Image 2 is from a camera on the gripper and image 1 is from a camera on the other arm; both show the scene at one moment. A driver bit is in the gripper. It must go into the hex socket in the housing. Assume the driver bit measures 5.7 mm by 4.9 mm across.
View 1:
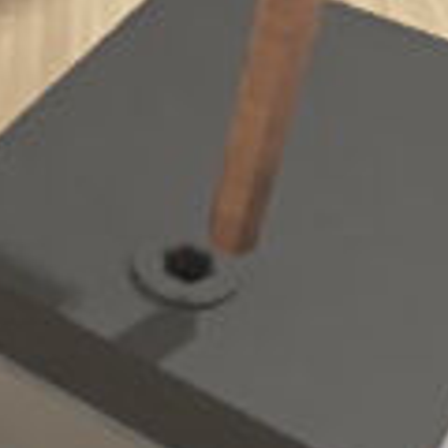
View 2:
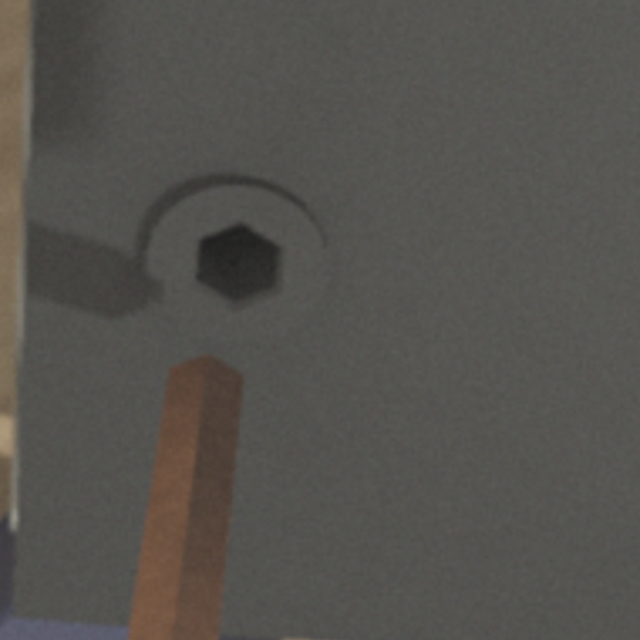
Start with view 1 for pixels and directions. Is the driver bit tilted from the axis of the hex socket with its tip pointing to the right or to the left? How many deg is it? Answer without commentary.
Left, 0.5 degrees
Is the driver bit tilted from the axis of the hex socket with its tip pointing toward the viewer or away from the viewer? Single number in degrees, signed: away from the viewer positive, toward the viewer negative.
1.4
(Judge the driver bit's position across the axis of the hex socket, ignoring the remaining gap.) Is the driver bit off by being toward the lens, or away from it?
Toward the lens, 2.9 mm.
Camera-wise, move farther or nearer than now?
Farther
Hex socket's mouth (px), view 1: (187, 262)
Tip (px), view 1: (231, 240)
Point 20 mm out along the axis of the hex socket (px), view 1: (214, 131)
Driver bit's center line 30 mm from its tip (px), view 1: (286, 18)
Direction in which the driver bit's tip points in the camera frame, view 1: [0.02, 0.70, 0.71]
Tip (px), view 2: (205, 386)
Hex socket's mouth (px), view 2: (236, 266)
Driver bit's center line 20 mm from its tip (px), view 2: (181, 574)
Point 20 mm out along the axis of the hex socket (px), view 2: (224, 428)
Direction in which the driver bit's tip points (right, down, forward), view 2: [0.07, -0.45, 0.89]
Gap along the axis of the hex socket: 7.8 mm
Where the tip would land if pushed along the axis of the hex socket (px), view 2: (211, 325)
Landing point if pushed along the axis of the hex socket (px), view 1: (219, 288)
